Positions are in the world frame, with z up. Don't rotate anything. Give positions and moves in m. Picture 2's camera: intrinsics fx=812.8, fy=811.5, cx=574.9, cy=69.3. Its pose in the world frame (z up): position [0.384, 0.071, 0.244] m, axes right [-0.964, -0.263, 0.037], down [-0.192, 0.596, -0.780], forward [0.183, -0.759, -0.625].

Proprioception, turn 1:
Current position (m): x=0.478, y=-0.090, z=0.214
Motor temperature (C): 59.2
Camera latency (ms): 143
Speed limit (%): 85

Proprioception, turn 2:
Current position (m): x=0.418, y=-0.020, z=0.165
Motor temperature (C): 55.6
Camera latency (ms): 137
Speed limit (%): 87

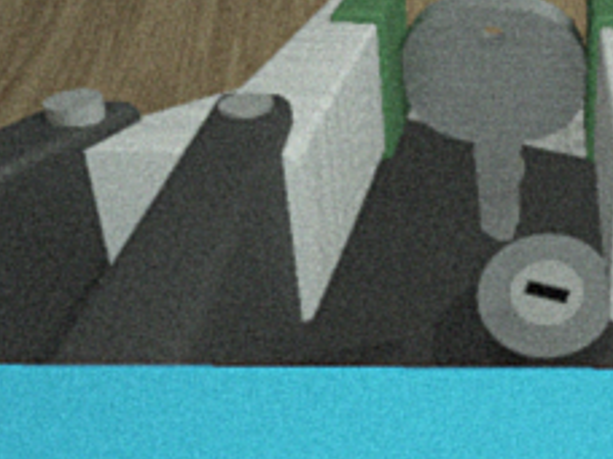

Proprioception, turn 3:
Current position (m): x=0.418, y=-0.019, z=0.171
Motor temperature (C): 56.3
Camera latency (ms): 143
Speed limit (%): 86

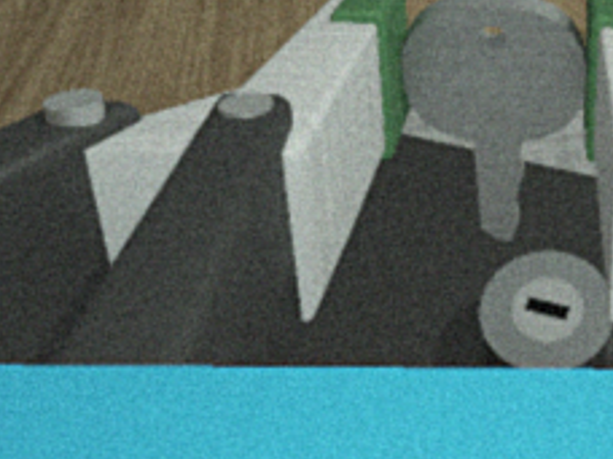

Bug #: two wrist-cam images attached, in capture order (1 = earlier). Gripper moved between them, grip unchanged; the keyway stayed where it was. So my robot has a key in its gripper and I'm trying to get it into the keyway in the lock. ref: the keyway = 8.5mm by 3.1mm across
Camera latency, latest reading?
143 ms

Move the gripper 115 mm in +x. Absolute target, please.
x=0.533, y=-0.019, z=0.171
